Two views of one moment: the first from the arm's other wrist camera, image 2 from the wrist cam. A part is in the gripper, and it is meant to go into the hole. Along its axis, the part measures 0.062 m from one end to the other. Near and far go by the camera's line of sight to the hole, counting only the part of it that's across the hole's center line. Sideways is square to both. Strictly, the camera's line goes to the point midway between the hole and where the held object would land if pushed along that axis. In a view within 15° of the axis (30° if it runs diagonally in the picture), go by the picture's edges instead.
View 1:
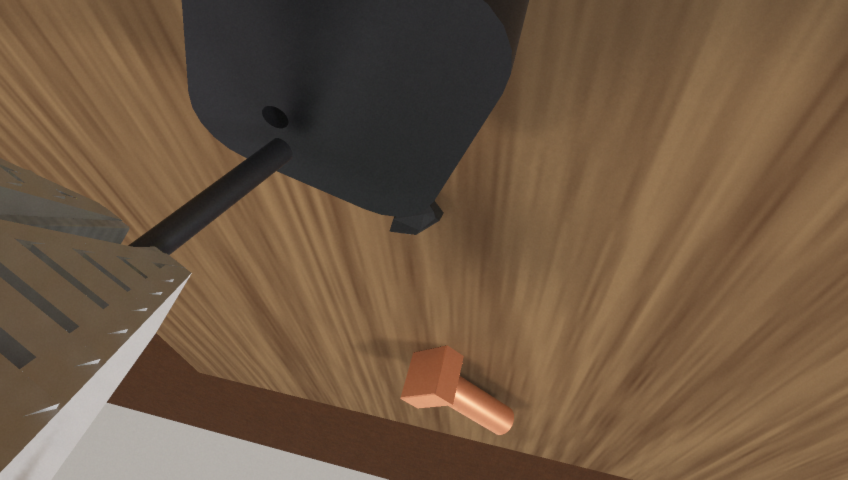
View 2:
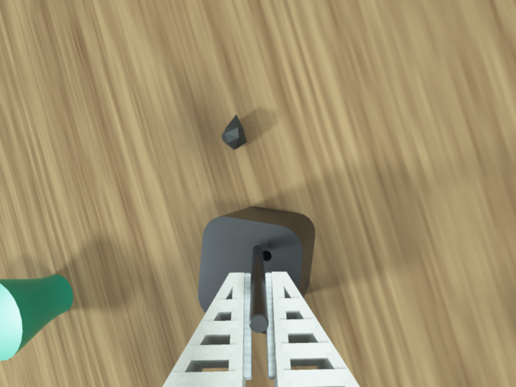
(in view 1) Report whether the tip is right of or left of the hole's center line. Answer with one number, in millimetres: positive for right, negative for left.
4.0

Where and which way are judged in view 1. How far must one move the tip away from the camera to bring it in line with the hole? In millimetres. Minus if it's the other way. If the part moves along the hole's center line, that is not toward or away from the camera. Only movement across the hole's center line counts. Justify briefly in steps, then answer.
View 1: tip at (283, 148), hole at (275, 117)
View 2: tip at (257, 250), hole at (266, 255)
Let g be the gap along the axis, d the offset away from view 1's camera, and s the offset to the right in view 1
s ≈ 4.0 mm
In view 1 it looks 3.8 mm out along the axis: 0.76 g + 0.65 d - 0.02 s = 3.8
In view 2 it looks 1.2 mm out along the axis: 0.39 g - 0.84 d + 0.38 s = 1.2
Solving: g = 3.4 mm, d = 2.0 mm
Answer: -2.0

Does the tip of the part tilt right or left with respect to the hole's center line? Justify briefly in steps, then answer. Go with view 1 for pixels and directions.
Tip at (283, 148)
20 mm back along its center line: (197, 213)
If it were straight, that would be at (233, 233)
The difference has a component of 40.7 px left
At about 6.71 px/mm, that's 40.7 / 6.71 = 6.1 mm
Its rear end leans asin(6.1 / 20) = 18° that way, so its tip points right
Answer: Right
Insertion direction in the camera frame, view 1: [0.25, -0.79, 0.56]
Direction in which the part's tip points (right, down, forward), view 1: [0.53, -0.63, 0.56]
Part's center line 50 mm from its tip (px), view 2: (258, 300)
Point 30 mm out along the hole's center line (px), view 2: (242, 278)
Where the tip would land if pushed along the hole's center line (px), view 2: (259, 248)
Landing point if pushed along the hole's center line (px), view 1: (291, 136)

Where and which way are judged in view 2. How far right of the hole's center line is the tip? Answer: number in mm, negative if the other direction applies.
-3.0

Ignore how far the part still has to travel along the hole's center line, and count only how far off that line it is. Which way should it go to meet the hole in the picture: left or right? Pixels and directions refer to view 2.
Right
